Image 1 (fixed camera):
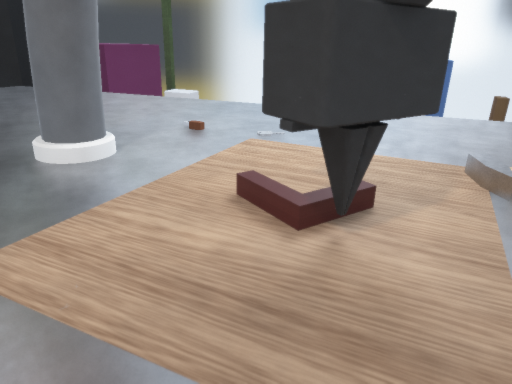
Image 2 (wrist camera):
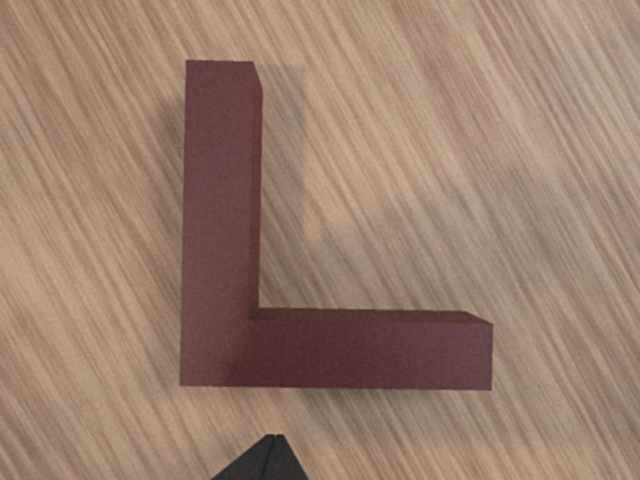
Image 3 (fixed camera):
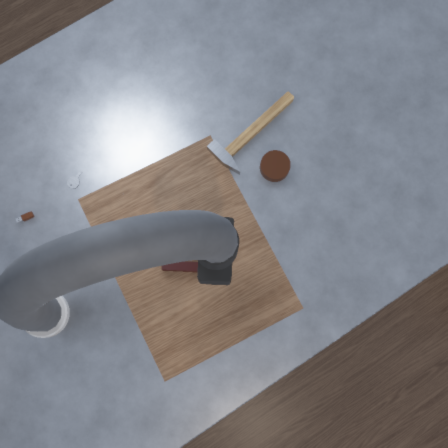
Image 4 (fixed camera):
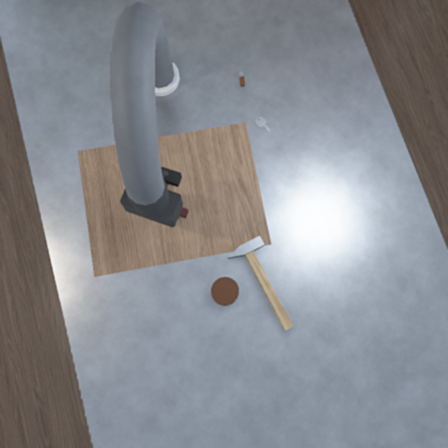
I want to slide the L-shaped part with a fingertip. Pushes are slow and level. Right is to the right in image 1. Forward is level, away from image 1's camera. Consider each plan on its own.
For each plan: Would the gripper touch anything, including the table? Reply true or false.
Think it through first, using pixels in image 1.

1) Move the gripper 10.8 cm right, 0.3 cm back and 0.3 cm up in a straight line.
Path of the gripper's tip: (341, 214) to (493, 215)
Height above the table: 1.4 cm to 1.7 cm
Nothing is in the way.
Answer: false

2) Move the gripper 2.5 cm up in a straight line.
Path of the gripper's tip: (341, 214) to (345, 181)
Height above the table: 1.4 cm to 3.9 cm
Nothing is in the way.
Answer: false

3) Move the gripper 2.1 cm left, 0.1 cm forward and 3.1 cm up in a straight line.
Path of the gripper's tip: (341, 214) to (316, 172)
Height above the table: 1.4 cm to 4.5 cm
Nothing is in the way.
Answer: false
